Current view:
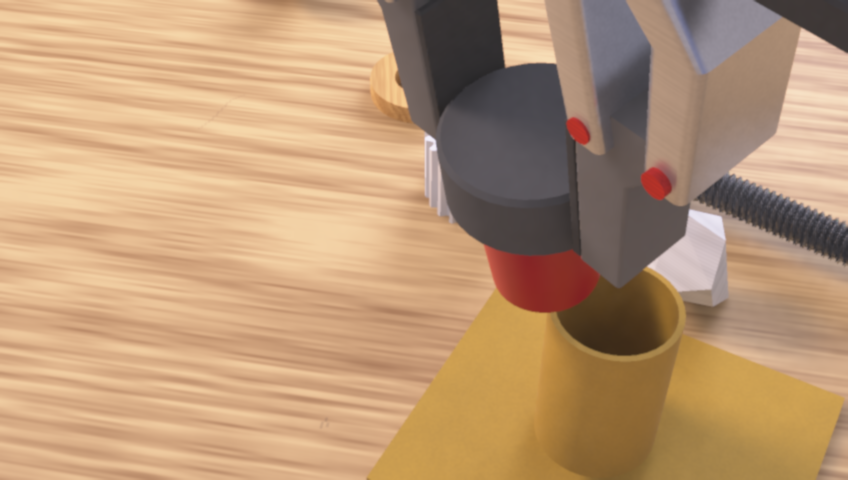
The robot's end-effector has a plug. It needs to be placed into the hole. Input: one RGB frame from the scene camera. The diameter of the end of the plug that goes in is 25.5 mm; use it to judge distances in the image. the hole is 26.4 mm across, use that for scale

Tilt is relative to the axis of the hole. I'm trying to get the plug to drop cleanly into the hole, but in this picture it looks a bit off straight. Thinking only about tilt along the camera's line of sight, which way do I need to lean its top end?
Away from the camera

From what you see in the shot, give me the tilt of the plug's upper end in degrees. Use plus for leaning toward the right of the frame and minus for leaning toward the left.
-6.6°

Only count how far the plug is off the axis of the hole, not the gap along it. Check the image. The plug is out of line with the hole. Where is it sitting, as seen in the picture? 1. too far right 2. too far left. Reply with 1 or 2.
2
